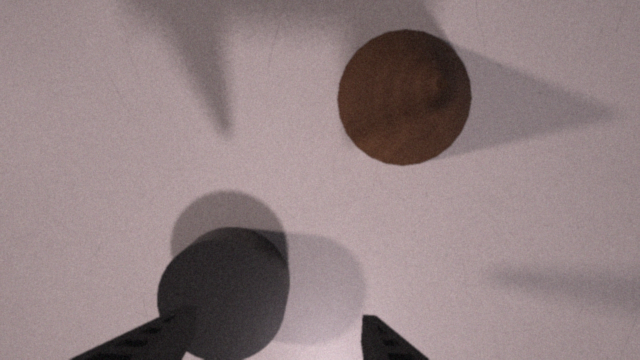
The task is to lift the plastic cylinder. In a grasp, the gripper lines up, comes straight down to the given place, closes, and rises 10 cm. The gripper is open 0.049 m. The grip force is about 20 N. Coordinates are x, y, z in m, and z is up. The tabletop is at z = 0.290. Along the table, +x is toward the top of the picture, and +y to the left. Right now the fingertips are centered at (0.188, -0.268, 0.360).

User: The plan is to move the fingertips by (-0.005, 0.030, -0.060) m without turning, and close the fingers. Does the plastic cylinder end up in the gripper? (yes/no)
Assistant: no

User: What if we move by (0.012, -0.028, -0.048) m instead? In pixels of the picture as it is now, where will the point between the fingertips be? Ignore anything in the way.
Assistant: (358, 238)

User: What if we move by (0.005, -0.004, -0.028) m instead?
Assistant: (299, 272)

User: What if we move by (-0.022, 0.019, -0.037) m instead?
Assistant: (242, 328)
